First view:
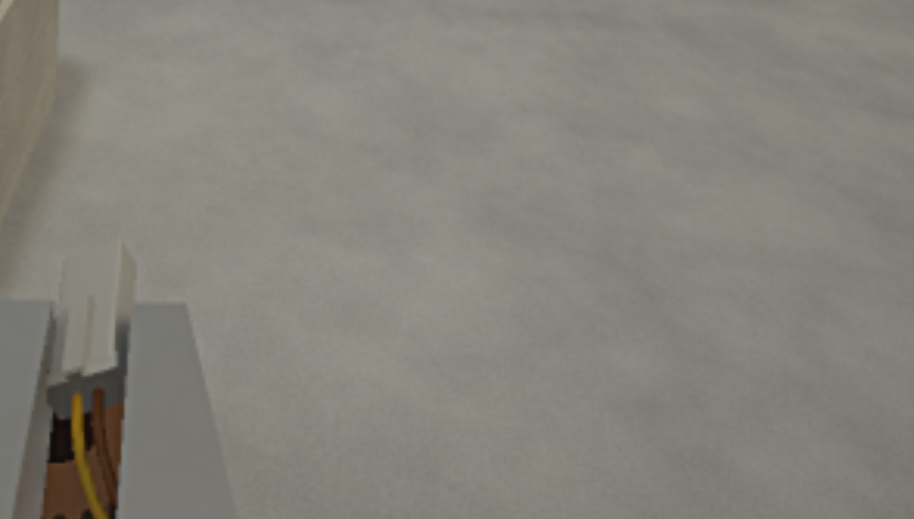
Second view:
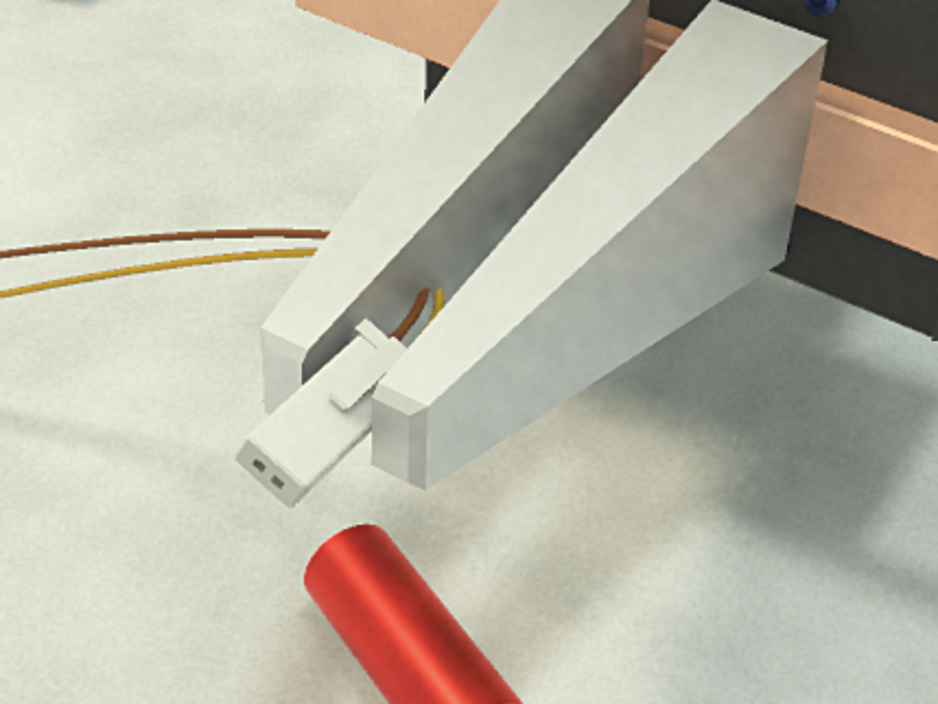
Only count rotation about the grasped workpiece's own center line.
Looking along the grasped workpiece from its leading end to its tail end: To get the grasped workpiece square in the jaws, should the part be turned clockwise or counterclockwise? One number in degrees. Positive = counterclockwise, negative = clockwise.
25.1
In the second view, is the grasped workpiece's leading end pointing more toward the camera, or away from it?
Toward
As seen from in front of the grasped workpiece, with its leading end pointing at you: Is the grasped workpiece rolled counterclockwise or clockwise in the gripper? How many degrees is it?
Clockwise, 25.1°
